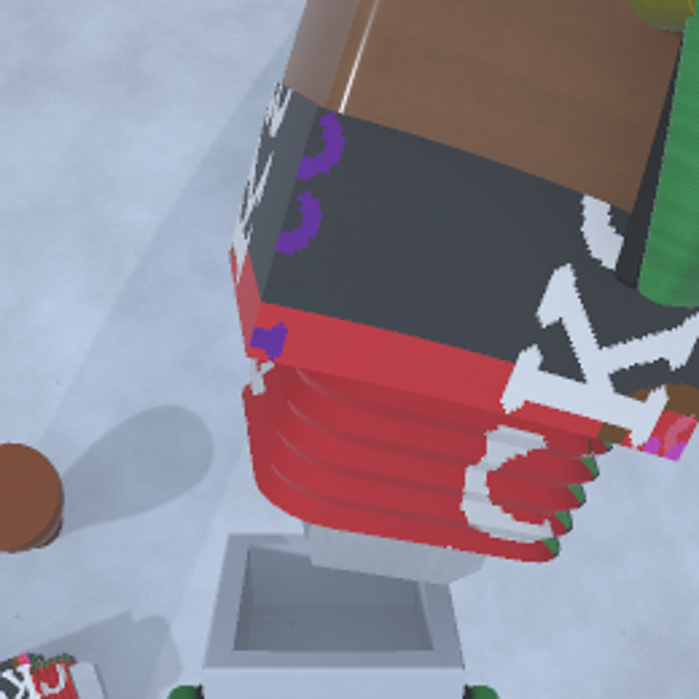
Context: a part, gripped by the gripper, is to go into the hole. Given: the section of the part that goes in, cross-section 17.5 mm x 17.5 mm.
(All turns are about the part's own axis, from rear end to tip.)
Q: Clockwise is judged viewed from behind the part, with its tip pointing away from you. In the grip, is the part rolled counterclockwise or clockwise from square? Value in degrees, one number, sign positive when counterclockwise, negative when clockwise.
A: -18

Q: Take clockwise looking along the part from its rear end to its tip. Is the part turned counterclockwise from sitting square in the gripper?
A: no

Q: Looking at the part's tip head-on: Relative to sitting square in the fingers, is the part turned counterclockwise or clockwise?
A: counterclockwise

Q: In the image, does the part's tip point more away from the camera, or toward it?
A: away

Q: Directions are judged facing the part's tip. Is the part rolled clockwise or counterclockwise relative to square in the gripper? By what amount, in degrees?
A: 18° counterclockwise
